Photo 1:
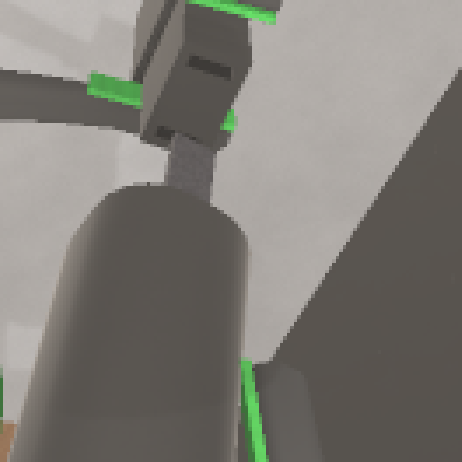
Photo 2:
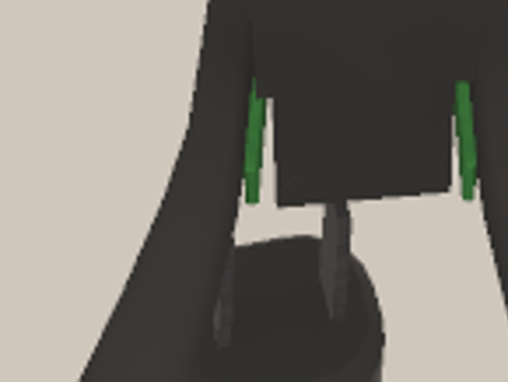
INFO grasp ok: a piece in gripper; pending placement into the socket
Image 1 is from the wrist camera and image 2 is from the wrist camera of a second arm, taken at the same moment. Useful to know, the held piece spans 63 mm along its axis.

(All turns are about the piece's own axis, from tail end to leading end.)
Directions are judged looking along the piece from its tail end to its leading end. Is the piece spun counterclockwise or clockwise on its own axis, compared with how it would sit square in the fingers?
Clockwise
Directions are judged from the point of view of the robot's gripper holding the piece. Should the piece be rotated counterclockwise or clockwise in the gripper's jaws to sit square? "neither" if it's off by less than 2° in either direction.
Counterclockwise
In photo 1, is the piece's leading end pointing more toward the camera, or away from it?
Away
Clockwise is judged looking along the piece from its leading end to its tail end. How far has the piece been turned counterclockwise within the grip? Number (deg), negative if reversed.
+30
